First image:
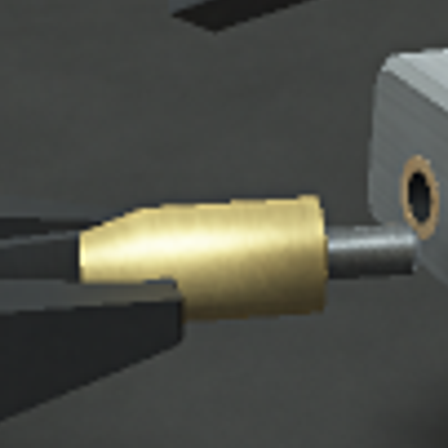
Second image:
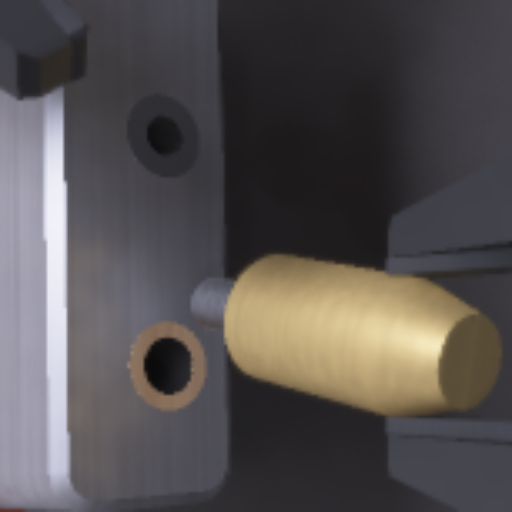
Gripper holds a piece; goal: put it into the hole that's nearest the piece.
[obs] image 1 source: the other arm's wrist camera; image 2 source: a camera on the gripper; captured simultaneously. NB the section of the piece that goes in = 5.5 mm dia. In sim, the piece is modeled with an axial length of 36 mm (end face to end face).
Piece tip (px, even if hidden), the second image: (208, 302)
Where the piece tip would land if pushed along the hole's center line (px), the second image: (190, 305)
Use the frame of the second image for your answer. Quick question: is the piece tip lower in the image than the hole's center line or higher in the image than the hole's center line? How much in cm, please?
0.6 cm higher
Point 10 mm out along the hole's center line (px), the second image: (226, 360)
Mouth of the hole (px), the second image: (168, 365)
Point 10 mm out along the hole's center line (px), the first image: (337, 209)
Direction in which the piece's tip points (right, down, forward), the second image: [-0.74, -0.15, 0.66]
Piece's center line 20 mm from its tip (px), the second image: (337, 331)
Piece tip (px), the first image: (417, 248)
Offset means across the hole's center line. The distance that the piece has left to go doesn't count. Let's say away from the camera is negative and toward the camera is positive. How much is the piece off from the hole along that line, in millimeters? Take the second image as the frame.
-4 mm
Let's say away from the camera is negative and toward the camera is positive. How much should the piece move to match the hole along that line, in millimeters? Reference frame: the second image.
+4 mm
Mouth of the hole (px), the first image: (419, 197)
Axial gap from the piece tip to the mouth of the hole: 0.3 cm
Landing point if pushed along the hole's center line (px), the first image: (443, 244)
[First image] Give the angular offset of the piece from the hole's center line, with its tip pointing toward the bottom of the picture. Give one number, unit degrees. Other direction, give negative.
4
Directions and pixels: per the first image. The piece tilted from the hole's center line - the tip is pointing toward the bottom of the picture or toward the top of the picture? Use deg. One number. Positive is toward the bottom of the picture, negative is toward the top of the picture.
4
